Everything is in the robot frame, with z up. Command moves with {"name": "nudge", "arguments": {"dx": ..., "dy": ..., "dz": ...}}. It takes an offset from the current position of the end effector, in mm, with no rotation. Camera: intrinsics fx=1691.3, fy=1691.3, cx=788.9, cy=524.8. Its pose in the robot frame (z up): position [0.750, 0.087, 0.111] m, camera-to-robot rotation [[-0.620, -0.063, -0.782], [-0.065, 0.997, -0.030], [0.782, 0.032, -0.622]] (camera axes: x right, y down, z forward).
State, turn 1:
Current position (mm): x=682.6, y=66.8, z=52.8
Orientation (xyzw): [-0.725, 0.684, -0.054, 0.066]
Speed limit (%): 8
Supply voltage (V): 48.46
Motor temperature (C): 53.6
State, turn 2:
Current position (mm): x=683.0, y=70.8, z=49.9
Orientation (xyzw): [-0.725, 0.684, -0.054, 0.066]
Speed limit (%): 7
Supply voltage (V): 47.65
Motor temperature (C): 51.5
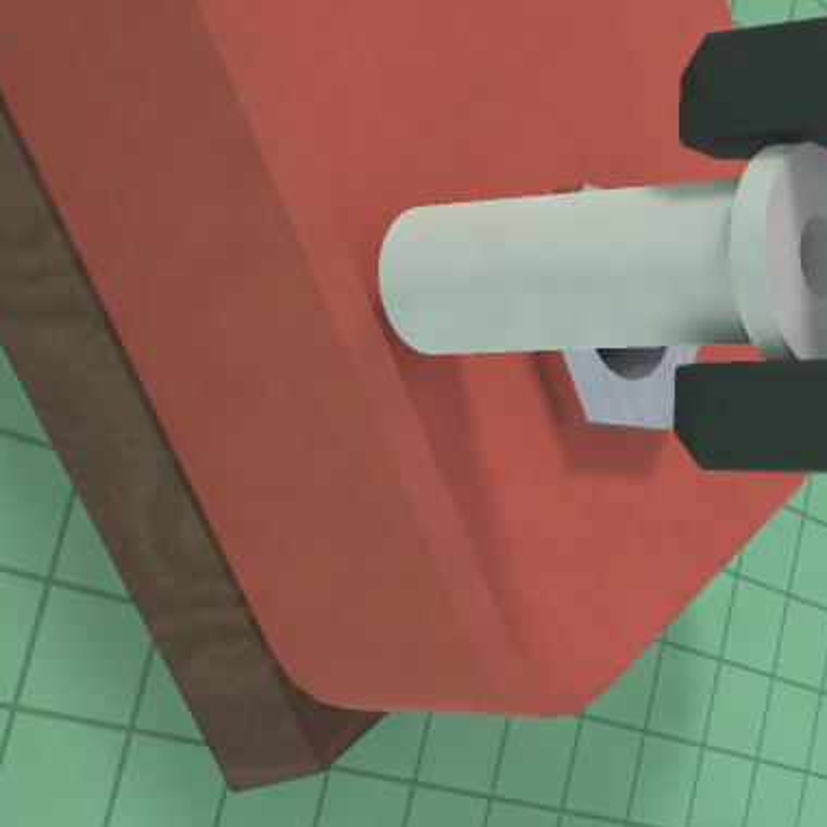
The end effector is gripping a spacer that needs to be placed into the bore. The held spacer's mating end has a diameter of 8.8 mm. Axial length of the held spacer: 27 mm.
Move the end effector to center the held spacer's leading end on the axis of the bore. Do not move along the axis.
{"name": "nudge", "arguments": {"dx": -19.9, "dy": -1.6, "dz": -2.1}}

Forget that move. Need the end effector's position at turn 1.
x=682.6, y=66.8, z=52.8

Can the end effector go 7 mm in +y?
{"name": "nudge", "arguments": {"dx": 0.0, "dy": 7.0, "dz": 0.0}}
